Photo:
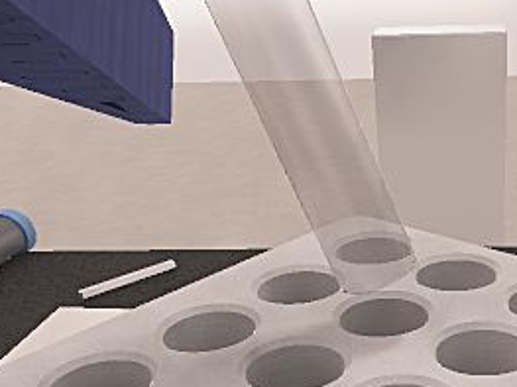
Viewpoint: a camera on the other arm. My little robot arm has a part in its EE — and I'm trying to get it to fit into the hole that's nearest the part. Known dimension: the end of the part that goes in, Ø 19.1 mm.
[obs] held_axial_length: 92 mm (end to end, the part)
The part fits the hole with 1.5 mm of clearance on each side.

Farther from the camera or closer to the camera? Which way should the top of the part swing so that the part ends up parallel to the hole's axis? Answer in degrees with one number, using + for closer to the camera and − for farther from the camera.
4
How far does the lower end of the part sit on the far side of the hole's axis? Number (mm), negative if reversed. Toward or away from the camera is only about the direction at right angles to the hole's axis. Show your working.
Bottom at (380, 275), hole at (383, 312)
Gap along the axis ≈ 12.5 mm
Pushed straight in, it lands at (383, 323)
Its miss has a component of 10.9 px closer to the camera
Scale that way ≈ 1.88 px/mm
Offset = 10.9 / 1.88 = 5.8 mm
Answer: -5.8
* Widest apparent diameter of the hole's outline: 89 px
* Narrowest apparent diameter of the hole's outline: 40 px
